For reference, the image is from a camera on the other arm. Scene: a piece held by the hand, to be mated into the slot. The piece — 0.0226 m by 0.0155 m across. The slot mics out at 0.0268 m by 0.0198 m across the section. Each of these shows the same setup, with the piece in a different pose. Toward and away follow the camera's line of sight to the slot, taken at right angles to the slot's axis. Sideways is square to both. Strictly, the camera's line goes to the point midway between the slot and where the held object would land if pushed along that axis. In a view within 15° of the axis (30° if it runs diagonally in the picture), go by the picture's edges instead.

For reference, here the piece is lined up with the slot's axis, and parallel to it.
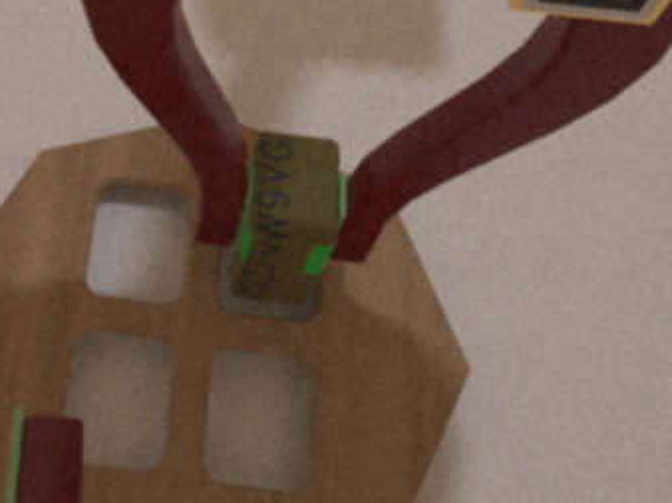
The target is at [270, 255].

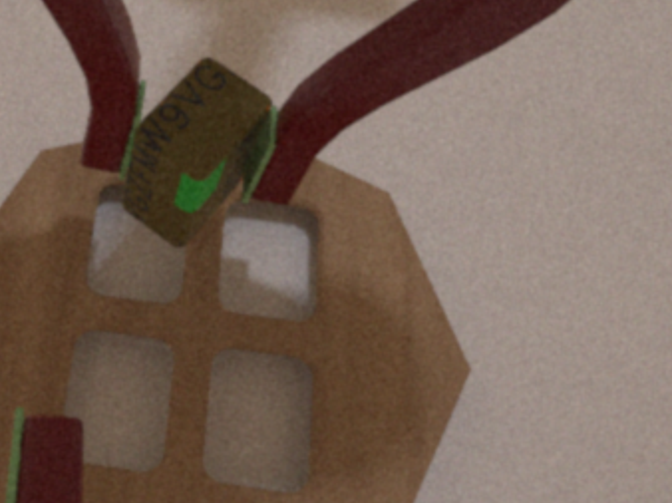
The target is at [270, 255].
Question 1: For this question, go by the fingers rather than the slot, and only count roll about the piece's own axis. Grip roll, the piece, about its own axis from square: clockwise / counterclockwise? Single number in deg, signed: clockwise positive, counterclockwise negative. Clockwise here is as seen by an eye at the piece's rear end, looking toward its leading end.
30.7
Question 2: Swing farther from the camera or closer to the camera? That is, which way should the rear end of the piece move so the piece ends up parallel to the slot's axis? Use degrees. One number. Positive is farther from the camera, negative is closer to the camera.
0.5

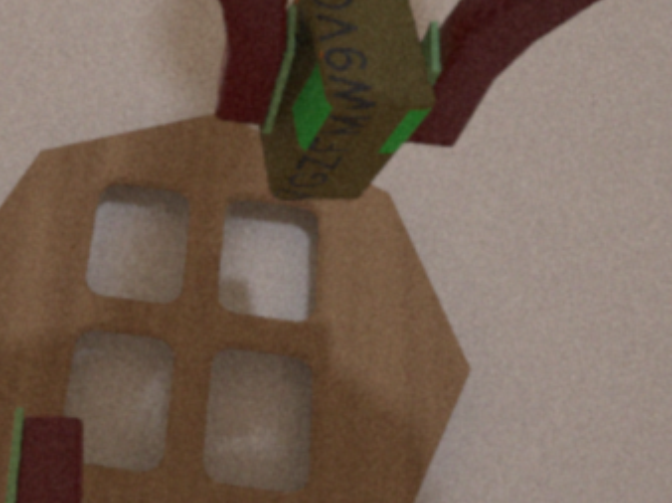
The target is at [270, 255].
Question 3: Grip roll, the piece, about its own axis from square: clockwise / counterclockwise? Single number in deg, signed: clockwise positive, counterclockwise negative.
-12.4

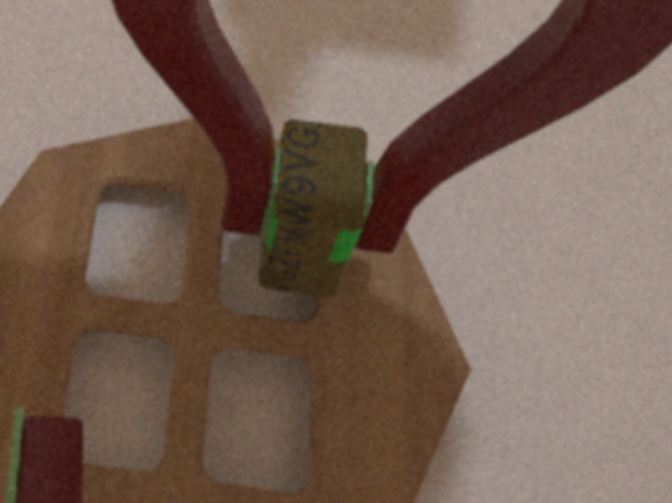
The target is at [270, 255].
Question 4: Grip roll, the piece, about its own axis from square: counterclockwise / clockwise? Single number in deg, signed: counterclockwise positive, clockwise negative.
0.0
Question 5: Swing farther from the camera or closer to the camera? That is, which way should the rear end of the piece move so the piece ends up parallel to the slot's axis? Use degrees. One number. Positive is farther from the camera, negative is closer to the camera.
-0.9

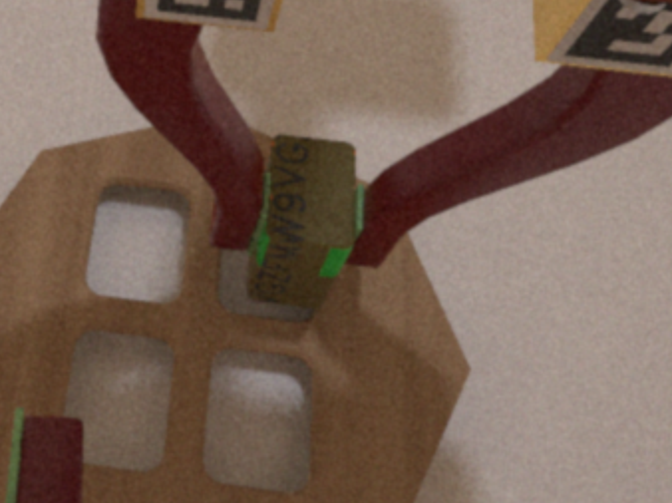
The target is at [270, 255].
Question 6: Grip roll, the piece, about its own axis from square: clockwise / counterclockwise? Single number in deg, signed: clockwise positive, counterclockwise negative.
0.0

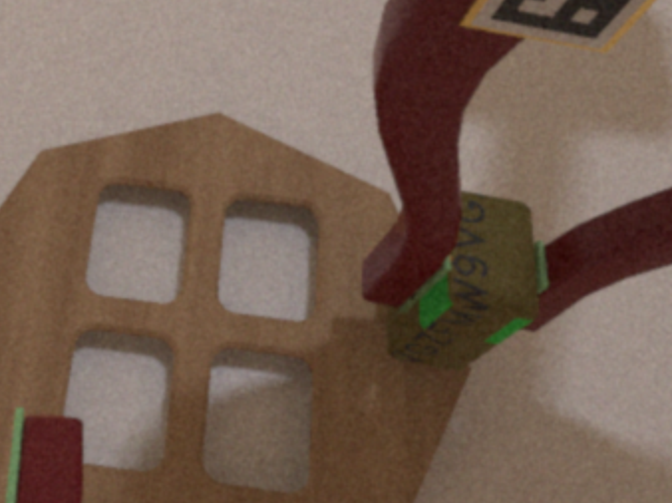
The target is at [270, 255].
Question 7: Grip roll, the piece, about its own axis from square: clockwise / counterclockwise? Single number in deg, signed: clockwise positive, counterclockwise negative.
0.0

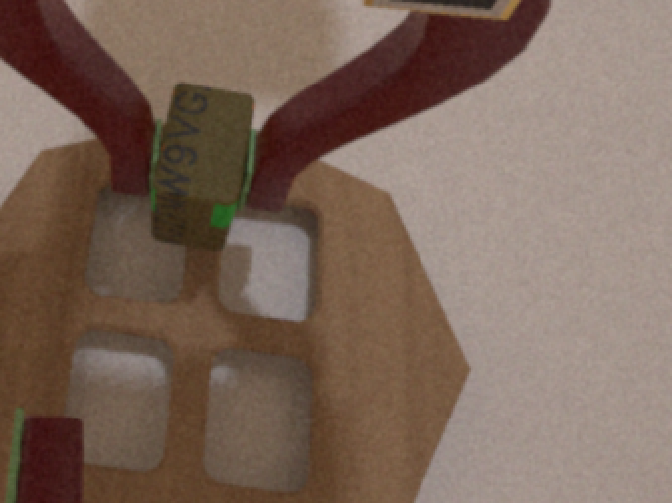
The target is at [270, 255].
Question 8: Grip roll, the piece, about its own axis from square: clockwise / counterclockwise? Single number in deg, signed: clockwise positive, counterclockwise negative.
4.6
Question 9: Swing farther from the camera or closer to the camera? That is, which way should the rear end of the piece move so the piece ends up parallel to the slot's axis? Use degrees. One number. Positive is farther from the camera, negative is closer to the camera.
8.6

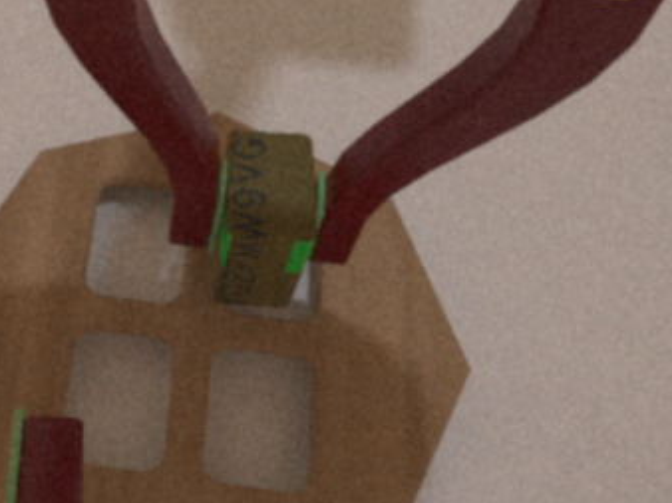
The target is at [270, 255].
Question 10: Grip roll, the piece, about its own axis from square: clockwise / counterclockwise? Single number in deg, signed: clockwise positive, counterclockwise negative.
-4.3
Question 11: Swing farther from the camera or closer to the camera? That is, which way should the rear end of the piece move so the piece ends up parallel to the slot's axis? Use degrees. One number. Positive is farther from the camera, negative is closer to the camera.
-1.8
